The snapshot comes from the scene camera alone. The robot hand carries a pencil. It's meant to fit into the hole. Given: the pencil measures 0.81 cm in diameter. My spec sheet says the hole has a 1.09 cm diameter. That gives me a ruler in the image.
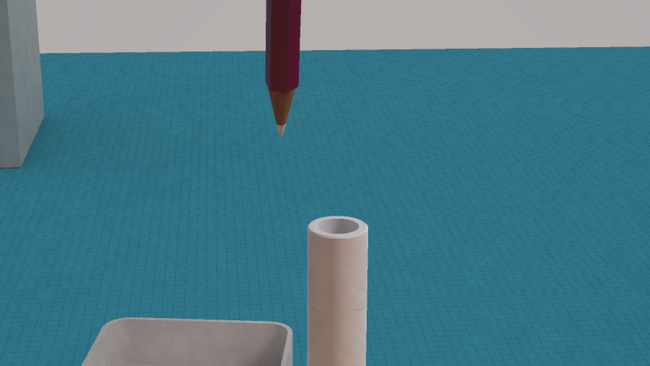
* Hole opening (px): (337, 226)
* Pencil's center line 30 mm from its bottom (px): (283, 28)
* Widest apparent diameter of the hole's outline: 43 px
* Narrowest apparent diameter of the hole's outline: 15 px
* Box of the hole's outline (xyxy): [316, 218, 359, 233]
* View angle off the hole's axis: 69°
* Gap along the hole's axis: 2.48 cm
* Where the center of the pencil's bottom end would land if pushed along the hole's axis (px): (281, 229)

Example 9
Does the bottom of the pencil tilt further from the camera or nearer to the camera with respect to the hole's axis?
Further

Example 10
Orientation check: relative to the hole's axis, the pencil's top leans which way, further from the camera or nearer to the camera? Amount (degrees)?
Nearer, 19°

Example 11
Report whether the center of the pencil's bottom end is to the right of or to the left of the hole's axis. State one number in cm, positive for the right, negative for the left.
-1.42

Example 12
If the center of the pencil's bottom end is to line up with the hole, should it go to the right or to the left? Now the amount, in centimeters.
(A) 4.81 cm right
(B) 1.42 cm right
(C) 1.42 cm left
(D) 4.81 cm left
B

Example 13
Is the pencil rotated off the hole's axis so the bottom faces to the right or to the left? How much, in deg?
Left, 2°

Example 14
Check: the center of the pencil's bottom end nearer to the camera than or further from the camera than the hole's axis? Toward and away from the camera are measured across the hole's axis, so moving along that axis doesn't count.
Nearer

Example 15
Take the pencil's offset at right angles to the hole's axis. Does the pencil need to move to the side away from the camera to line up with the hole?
Yes
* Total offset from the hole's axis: 1.45 cm
